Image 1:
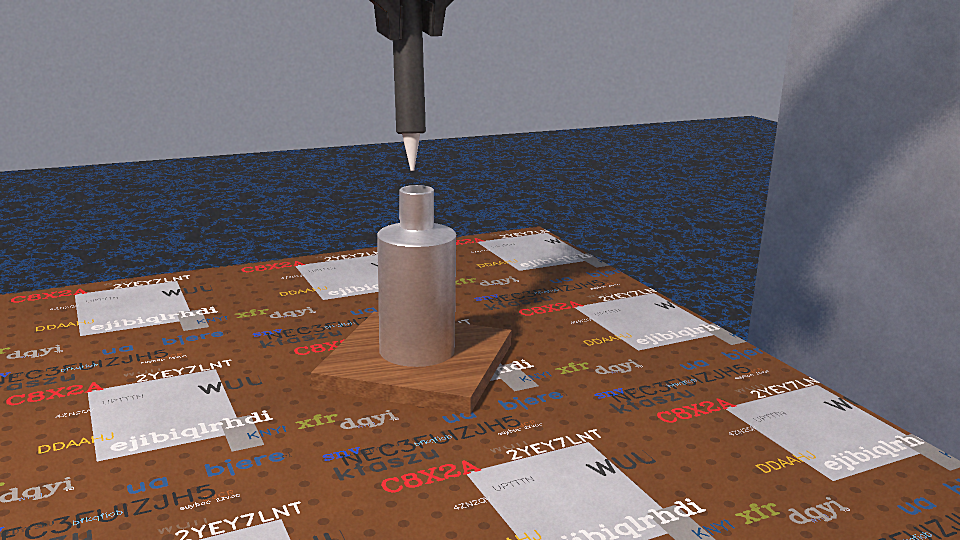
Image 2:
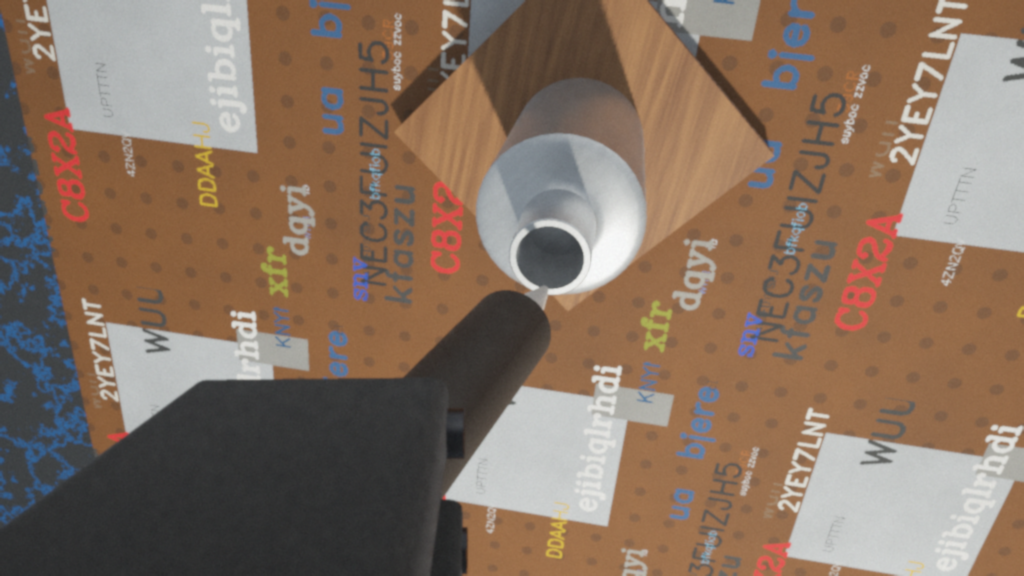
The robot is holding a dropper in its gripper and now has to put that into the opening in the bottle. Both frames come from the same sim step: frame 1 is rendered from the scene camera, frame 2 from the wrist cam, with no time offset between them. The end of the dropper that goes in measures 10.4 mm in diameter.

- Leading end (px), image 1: (412, 170)
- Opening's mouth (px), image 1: (416, 189)
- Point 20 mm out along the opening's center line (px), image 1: (416, 155)
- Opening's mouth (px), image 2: (549, 258)
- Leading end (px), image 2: (544, 289)
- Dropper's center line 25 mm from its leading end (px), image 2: (505, 335)
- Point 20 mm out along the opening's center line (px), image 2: (540, 295)
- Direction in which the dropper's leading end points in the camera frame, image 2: [0.34, -0.36, 0.87]
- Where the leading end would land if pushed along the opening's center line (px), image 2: (549, 268)
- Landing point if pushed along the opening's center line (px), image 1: (412, 189)
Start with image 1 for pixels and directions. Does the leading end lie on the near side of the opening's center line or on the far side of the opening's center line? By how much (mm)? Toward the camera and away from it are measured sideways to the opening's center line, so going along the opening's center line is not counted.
1.2 mm to the near side
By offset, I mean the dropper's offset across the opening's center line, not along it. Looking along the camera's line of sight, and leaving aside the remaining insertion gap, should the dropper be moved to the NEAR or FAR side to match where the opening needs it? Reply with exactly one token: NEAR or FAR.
FAR
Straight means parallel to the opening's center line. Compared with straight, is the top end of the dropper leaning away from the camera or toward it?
Away
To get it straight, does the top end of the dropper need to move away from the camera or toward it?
Toward
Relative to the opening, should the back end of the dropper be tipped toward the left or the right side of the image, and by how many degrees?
Toward the right side, 2 degrees
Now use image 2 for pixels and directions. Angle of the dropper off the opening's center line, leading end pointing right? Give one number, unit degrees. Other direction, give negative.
12
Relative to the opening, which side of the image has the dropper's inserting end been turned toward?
Right
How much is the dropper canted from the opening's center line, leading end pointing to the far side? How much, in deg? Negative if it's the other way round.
1
